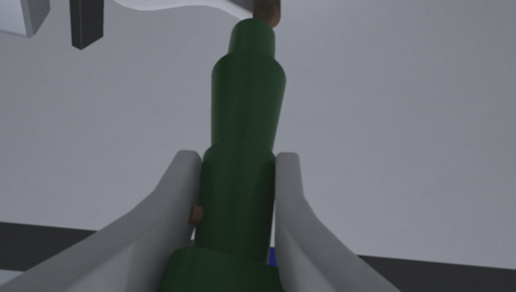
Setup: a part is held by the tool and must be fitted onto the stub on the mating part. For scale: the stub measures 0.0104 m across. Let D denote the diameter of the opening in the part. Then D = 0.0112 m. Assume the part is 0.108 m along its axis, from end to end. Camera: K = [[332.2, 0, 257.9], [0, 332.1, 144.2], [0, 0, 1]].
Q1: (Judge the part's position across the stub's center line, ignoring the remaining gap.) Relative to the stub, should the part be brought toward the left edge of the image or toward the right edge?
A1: It should be brought toward the right edge.
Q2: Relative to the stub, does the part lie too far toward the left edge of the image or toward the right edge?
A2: It lies too far toward the left edge.
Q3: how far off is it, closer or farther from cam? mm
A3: farther, 2.4 mm
